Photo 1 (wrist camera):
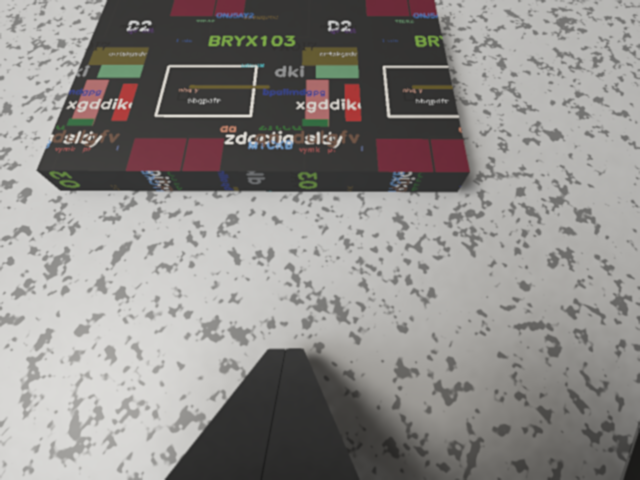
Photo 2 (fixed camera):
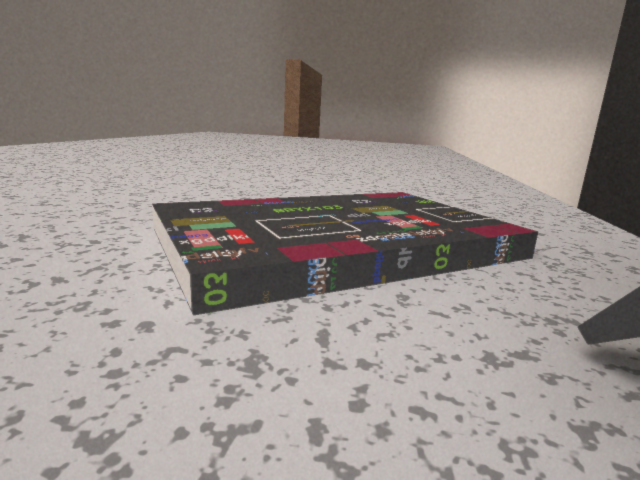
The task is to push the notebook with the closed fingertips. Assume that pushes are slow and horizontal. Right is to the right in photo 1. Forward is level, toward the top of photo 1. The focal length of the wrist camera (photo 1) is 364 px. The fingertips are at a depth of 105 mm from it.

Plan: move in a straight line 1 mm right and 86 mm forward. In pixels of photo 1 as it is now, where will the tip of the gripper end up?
(298, 124)

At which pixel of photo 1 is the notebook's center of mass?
(264, 85)

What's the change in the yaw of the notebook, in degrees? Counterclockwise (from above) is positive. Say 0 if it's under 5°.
7
